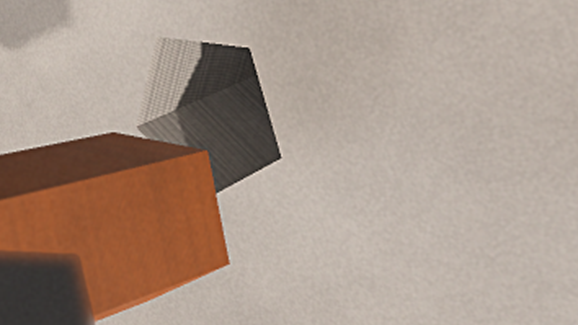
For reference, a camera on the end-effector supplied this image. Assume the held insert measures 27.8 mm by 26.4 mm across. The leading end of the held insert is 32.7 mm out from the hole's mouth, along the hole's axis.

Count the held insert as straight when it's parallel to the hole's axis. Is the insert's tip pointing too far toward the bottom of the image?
Yes
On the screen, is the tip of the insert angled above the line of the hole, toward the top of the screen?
No
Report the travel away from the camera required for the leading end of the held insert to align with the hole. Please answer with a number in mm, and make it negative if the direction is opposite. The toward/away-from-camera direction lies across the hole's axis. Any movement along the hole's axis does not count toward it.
11
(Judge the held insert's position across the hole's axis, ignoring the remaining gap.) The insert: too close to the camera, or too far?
Too close
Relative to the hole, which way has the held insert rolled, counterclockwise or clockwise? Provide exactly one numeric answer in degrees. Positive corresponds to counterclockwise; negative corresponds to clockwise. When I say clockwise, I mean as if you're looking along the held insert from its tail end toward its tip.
0
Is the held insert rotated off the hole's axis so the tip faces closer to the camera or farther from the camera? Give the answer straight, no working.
farther
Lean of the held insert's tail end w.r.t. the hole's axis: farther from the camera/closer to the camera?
closer
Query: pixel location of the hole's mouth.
(203, 114)
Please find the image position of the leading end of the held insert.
(157, 213)
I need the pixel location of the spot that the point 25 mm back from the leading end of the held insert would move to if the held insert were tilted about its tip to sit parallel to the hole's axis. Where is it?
(44, 270)
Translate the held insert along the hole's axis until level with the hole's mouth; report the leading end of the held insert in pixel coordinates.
(279, 151)
